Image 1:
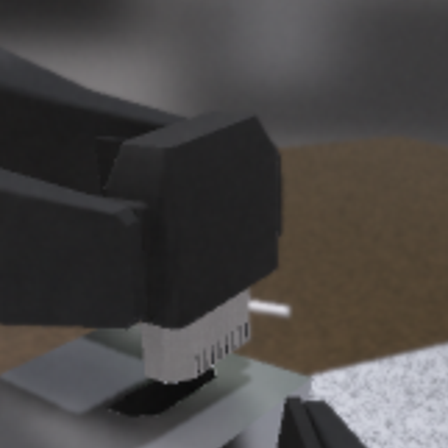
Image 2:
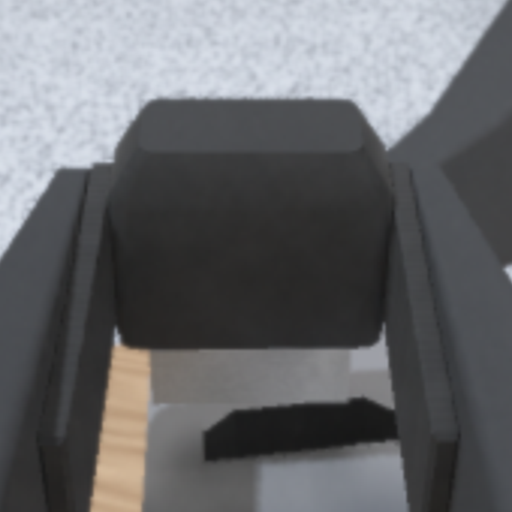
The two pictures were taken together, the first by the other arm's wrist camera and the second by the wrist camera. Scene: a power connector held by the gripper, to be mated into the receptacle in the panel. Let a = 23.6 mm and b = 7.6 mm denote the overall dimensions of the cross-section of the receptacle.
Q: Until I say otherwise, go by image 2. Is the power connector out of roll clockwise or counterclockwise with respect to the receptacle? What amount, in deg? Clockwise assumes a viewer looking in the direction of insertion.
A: clockwise, 2°
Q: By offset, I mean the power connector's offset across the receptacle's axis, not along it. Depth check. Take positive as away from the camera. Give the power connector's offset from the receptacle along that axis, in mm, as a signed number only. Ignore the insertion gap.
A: +3.2
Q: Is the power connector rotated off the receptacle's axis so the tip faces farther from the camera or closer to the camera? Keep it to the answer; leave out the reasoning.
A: farther
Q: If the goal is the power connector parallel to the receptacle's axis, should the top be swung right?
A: no
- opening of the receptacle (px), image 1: (170, 388)
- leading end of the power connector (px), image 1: (205, 354)
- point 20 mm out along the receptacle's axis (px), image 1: (174, 276)
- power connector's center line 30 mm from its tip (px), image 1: (194, 181)
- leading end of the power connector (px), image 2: (250, 381)
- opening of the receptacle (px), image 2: (301, 426)
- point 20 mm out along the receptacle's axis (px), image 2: (289, 299)
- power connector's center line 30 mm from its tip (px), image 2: (251, 186)
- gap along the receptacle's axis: 5.2 mm
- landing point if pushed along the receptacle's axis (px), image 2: (254, 412)
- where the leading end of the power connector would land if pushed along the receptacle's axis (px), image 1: (204, 382)
